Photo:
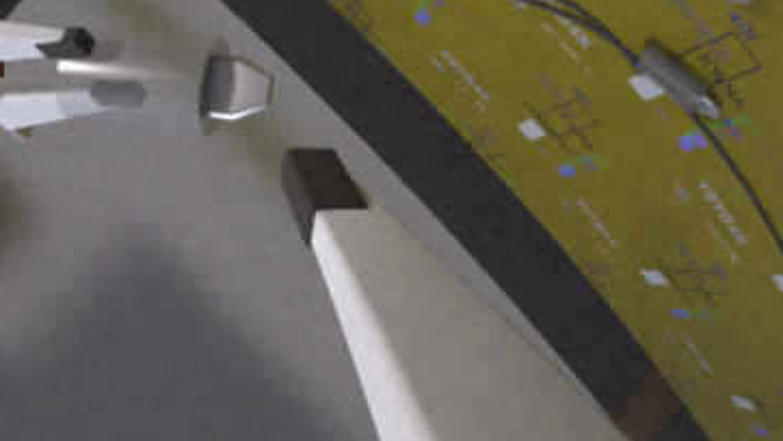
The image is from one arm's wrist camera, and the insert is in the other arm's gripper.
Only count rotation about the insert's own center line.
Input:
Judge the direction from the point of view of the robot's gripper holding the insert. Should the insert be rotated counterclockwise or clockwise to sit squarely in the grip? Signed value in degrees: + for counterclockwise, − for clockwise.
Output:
20

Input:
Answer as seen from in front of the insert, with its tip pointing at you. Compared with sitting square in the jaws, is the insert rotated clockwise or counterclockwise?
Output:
counterclockwise

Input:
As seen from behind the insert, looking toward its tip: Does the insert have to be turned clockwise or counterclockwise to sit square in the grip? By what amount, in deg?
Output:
20° counterclockwise
